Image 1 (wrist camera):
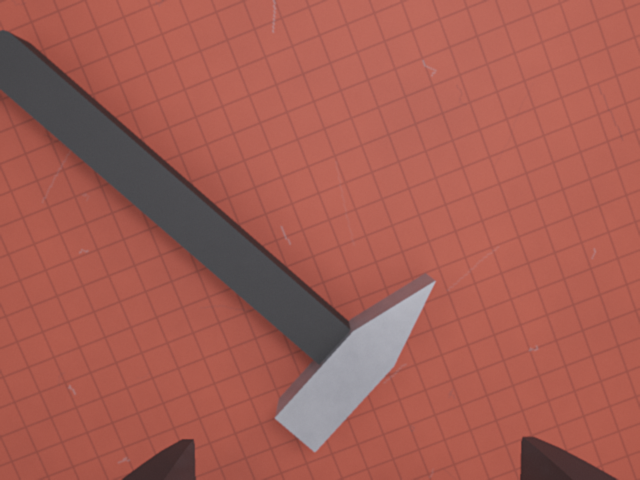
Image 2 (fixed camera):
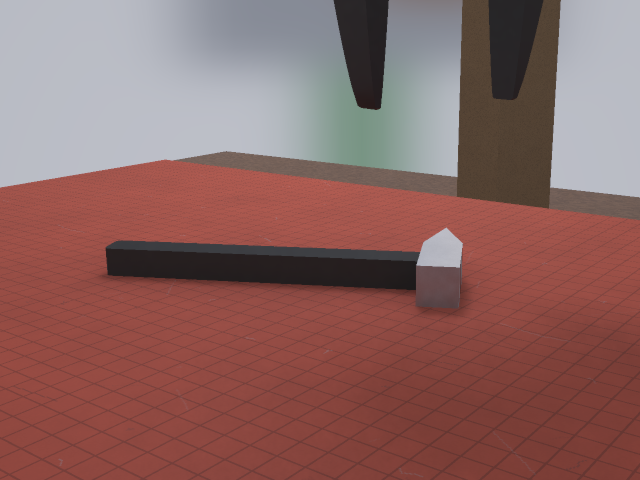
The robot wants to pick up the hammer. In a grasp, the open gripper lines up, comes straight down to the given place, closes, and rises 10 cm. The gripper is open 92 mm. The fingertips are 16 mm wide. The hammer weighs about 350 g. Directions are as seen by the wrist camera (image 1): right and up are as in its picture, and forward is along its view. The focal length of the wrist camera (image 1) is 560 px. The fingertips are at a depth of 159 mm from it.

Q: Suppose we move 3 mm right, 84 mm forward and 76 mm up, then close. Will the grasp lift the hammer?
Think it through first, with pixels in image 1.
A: Open fingertips: [245, 211] and [458, 210]
Their height above the table: 17 mm
Way in: clear.
Between the pads: nothing. They close 5 mm to the side of it.
Answer: No.
